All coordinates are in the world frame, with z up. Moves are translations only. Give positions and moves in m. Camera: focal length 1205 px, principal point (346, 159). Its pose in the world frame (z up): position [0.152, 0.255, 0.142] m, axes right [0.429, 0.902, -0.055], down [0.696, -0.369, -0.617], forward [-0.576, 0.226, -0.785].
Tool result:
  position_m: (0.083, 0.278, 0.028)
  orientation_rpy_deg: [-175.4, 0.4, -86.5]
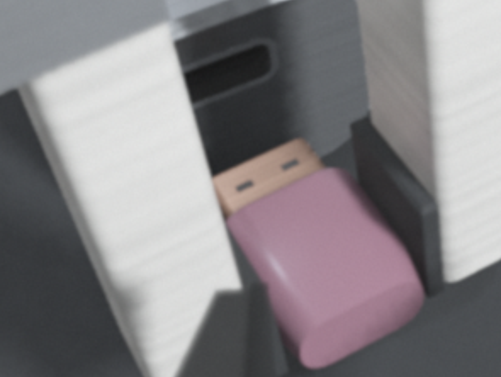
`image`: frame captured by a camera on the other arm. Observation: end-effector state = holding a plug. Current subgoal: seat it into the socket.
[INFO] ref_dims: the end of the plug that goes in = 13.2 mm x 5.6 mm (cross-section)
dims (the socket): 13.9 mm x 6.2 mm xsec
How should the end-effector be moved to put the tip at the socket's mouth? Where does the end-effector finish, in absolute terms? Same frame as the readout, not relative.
(0.064, 0.280, 0.025)
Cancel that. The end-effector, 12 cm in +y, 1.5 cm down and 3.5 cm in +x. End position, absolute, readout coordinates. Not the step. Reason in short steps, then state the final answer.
Now at (0.083, 0.278, 0.028)
Move by (0.035, 0.120, -0.015)
x: 0.083 + 0.035 = 0.118
y: 0.278 + 0.120 = 0.398
z: 0.028 - 0.015 = 0.013
Answer: (0.118, 0.398, 0.013)
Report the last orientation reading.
[-175.4, 0.4, -86.5]
